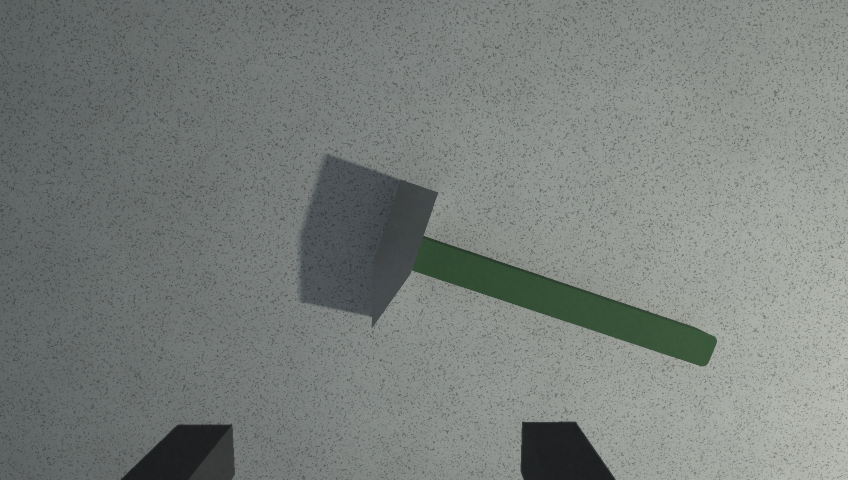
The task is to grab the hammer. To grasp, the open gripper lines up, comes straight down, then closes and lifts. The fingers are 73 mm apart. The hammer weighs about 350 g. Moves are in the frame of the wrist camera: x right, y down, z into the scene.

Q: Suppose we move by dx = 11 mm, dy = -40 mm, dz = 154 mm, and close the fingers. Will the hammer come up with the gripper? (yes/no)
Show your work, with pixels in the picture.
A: Open fingertips: (364, 260) and (481, 259)
Their height above the table: 14 mm
Way in: a finger hits the hammer at (503, 265).
Answer: no

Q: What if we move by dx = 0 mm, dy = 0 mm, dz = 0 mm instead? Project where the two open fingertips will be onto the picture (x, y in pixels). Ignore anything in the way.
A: (237, 446) and (521, 444)

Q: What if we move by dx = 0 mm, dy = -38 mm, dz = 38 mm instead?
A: (284, 282) and (495, 282)
